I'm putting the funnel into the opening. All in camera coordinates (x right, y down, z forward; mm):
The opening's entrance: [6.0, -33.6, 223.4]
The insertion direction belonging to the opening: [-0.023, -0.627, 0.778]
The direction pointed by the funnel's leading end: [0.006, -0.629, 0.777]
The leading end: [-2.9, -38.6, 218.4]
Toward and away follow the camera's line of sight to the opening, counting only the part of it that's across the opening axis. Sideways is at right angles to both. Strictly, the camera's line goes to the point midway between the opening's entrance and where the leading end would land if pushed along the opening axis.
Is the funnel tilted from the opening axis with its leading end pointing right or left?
right
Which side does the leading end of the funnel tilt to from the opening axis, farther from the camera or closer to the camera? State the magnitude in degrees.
0°
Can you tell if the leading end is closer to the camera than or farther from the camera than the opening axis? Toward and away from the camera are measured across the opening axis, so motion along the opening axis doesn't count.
closer
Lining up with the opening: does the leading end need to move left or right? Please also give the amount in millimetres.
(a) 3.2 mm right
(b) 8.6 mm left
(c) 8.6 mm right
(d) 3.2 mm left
c
